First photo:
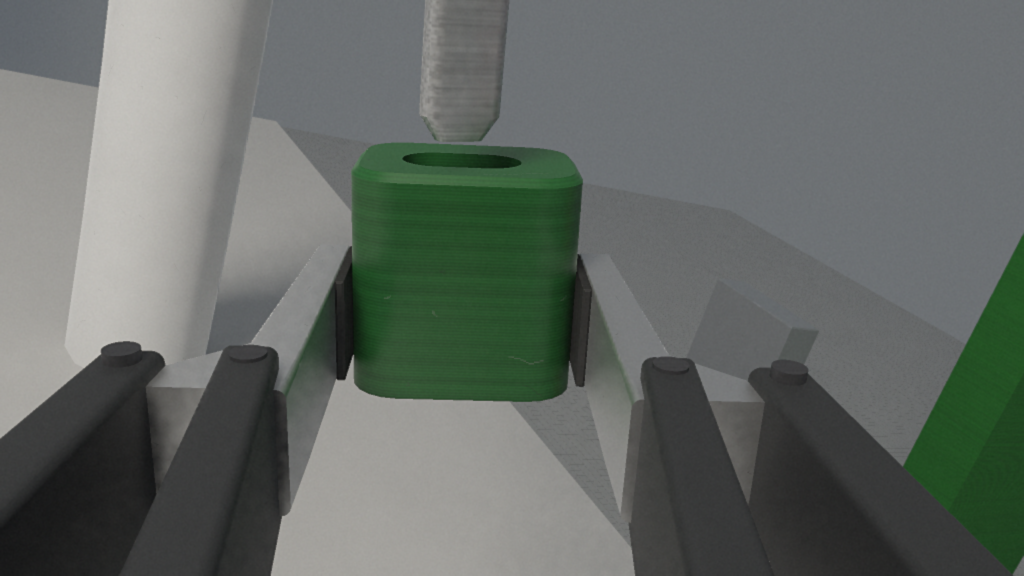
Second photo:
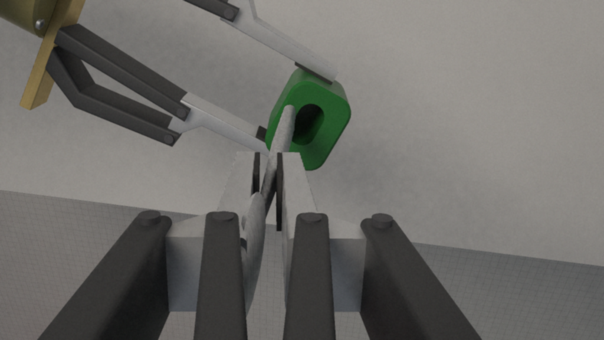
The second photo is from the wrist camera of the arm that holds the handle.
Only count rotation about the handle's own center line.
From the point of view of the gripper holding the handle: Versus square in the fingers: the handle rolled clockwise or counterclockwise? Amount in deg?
3° clockwise

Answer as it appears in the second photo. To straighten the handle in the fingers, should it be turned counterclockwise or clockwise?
counterclockwise

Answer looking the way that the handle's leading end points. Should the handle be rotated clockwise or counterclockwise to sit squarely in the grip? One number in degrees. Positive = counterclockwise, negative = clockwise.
3
